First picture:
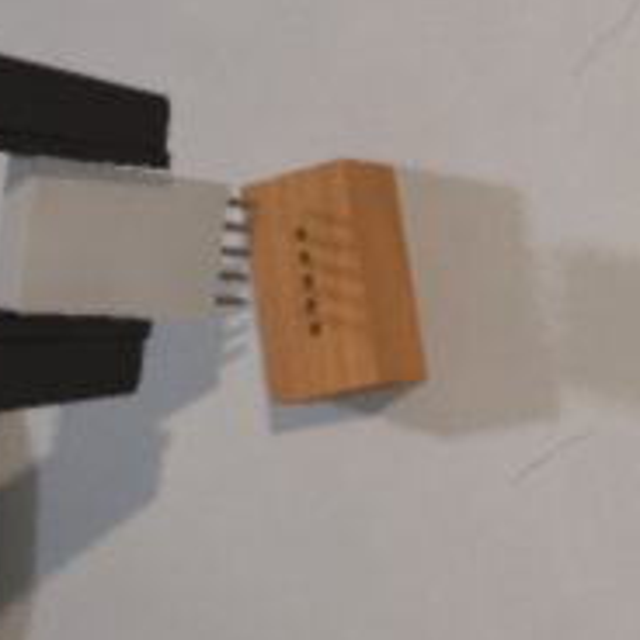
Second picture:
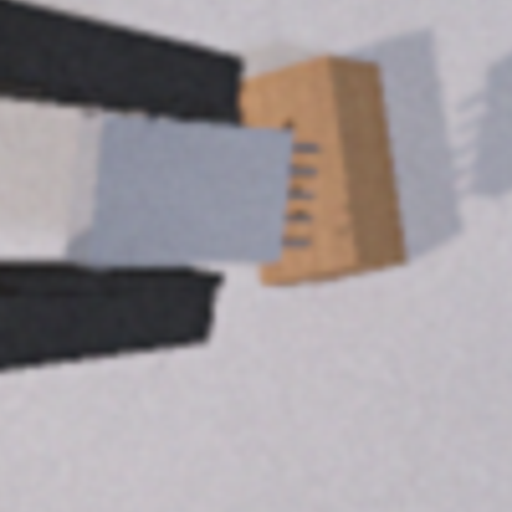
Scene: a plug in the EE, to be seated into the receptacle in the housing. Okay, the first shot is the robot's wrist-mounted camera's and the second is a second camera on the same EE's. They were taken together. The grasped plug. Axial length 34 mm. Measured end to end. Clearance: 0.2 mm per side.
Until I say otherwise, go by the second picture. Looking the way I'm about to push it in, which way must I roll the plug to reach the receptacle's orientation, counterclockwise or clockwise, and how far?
Counterclockwise, 17.9°.
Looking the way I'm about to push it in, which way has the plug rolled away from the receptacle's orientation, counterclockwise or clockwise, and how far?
Clockwise, 17.9°.
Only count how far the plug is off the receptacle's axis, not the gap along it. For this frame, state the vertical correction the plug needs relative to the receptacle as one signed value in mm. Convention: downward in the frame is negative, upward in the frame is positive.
+3 mm
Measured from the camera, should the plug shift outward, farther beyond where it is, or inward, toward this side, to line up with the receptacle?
Outward
